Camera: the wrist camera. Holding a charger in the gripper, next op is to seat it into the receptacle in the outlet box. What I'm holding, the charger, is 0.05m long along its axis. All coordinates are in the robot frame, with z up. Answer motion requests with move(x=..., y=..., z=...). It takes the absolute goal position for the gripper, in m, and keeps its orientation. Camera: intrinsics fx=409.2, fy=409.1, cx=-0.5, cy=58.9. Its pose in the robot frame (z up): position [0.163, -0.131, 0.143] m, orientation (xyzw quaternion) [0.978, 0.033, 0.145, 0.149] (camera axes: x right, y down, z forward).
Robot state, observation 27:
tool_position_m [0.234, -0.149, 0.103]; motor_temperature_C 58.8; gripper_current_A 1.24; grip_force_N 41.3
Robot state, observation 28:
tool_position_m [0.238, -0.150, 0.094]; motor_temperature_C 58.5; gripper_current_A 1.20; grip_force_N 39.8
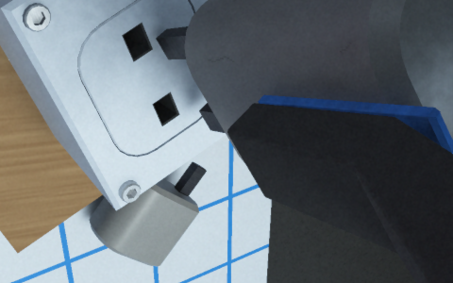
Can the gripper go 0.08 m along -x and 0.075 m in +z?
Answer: move(x=0.158, y=-0.150, z=0.169)

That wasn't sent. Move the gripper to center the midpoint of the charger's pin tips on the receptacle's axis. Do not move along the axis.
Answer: move(x=0.231, y=-0.151, z=0.094)

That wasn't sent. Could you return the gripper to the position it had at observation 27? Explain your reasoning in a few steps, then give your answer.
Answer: Now at [0.238, -0.150, 0.094]
Move by [-0.004, 0.001, 0.009]
x: 0.238 - 0.004 = 0.234
y: -0.150 + 0.001 = -0.149
z: 0.094 + 0.009 = 0.103
Final answer: move(x=0.234, y=-0.149, z=0.103)
